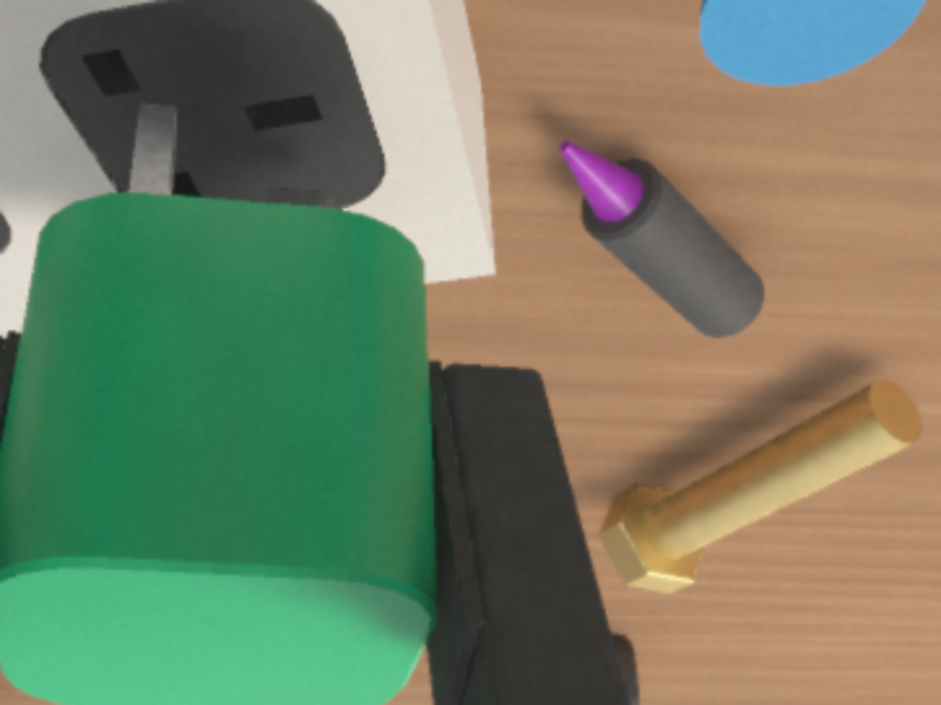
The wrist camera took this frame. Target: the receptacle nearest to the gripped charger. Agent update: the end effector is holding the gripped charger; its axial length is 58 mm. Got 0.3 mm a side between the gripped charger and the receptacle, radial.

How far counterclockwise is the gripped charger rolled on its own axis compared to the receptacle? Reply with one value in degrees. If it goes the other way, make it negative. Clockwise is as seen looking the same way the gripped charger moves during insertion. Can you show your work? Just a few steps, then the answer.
Across its tip, its midline runs from [143, 184] to [332, 199]
Matched to the receptacle, that would run from [150, 206] to [330, 177]
So it's rolled about 20° clockwise
Answer: -20
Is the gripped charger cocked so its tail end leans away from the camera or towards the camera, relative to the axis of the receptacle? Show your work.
Tip at [238, 192]
50 mm back along its center line: [213, 573]
If it were straight, that would be at [221, 584]
The difference has a component of 10.0 px towards the camera
At about 3.34 px/mm, that's 10.0 / 3.34 = 3.0 mm
Its tail end leans asin(3.0 / 50) = 3° that way, so its tip points away from the camera
Answer: towards
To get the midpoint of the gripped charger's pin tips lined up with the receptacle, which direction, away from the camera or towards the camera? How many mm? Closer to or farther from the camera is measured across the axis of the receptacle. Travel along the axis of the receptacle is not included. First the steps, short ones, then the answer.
Tip at [238, 192], receptacle at [222, 123]
Gap along the axis ≈ 5.2 mm
Pushed straight in, it lands at [240, 158]
Its miss has a component of 33.9 px away from the camera
Scale that way ≈ 5.34 px/mm
Offset = 33.9 / 5.34 = 6.3 mm
Answer: towards, 6.3 mm
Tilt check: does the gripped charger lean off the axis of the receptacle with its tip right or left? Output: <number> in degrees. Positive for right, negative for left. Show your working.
Tip at [238, 192]
50 mm back along its center line: [213, 573]
If it were straight, that would be at [221, 584]
The difference has a component of 8.5 px left
At about 9.93 px/mm, that's 8.5 / 9.93 = 0.9 mm
Its tail end leans asin(0.9 / 50) = 1° that way, so its tip points right
Answer: 1
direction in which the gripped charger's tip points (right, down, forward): [0.00, -0.85, 0.53]
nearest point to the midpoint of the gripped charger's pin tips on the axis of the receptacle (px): [221, 157]
